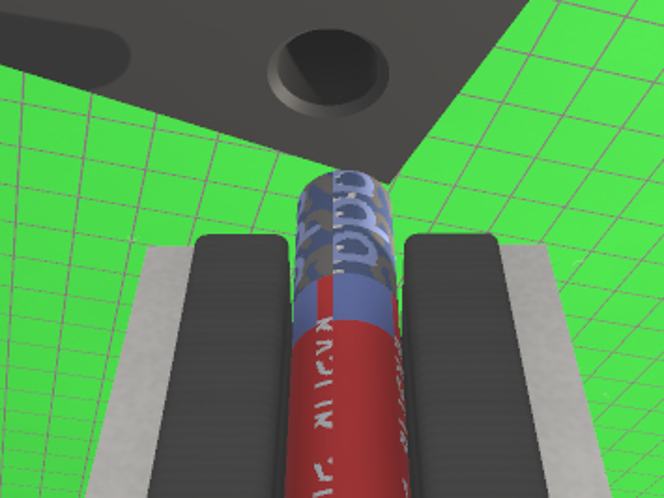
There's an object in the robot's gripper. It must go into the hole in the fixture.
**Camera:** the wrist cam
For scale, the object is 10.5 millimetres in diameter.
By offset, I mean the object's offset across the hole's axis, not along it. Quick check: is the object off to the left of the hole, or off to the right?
It's off to the right.
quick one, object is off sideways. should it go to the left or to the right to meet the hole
to the left
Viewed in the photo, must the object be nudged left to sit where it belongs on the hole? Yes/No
Yes
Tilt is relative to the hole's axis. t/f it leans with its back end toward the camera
true
